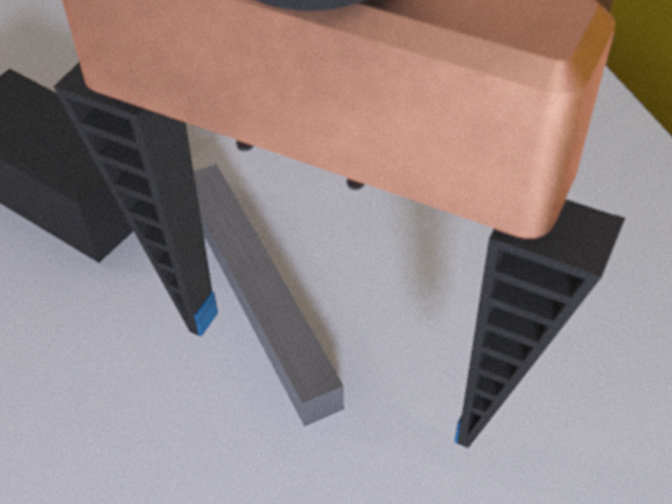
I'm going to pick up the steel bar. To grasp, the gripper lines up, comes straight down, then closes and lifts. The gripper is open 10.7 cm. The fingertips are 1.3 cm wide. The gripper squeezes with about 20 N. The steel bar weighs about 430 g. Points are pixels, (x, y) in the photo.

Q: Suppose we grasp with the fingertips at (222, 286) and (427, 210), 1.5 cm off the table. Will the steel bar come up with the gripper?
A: Yes.
